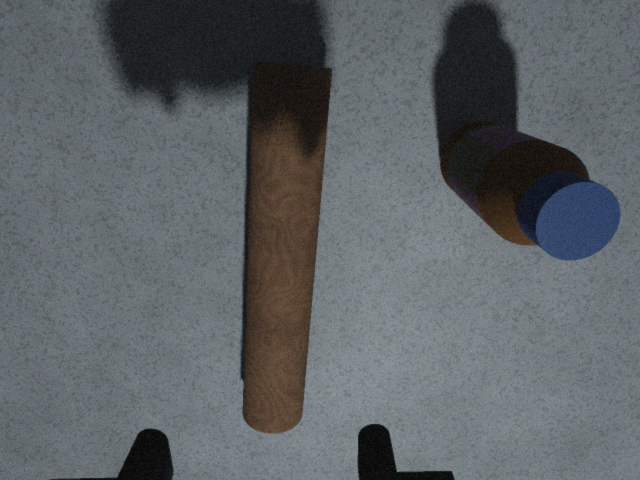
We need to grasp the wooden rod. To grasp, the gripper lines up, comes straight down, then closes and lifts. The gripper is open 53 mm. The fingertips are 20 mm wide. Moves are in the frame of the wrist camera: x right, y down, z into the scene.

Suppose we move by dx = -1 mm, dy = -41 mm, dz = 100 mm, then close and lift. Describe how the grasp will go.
The fingers miss it, and close on air.

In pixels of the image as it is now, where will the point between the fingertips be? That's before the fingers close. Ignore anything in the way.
(285, 278)

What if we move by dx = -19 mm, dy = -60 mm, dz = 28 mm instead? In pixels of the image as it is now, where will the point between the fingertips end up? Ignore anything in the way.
(219, 241)

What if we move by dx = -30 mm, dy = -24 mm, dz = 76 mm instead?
(217, 320)

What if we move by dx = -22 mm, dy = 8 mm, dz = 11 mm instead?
(197, 462)

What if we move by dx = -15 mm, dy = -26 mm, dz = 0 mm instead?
(213, 361)

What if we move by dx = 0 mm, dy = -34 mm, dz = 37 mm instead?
(275, 311)

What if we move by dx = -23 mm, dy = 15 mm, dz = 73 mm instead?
(232, 412)
